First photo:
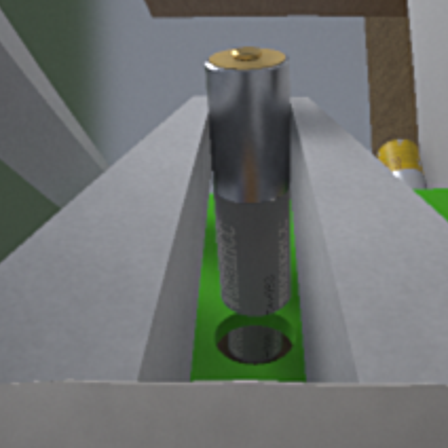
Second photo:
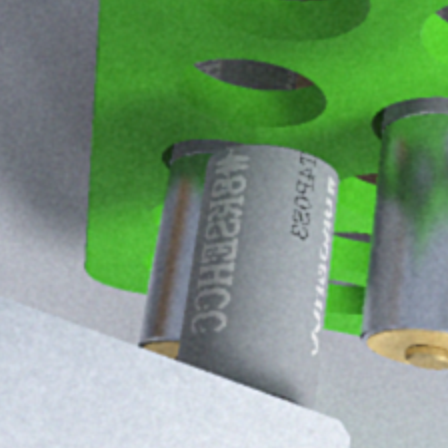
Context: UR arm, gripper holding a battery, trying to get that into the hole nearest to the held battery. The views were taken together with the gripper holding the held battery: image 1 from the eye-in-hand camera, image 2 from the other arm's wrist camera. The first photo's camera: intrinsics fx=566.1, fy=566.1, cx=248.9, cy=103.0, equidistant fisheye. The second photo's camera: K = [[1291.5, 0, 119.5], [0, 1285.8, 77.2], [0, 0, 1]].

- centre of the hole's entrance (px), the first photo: (254, 336)
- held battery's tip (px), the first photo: (256, 294)
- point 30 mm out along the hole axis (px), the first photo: (253, 216)
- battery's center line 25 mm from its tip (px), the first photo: (252, 189)
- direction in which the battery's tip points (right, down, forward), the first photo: [0.03, 0.94, 0.34]
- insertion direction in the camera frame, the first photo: [0.01, 0.94, 0.35]
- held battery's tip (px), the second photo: (273, 170)
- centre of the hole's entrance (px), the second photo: (250, 94)
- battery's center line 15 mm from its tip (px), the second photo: (255, 301)
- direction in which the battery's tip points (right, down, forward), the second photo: [0.17, -0.88, 0.45]
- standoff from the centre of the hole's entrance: 8.4 mm
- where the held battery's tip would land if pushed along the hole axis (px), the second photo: (283, 101)
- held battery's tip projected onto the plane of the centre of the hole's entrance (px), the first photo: (256, 324)
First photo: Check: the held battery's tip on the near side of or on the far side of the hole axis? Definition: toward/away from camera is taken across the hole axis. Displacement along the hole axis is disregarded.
far side
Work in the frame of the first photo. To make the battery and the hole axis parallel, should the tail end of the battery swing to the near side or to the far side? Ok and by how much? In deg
near side, 1°
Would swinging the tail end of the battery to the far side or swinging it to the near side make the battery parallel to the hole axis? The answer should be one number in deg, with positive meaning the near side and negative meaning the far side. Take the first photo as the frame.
1
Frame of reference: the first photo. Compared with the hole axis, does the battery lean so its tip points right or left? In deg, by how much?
right, 1°
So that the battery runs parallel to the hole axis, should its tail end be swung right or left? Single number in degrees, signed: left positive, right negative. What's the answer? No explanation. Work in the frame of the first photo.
-1
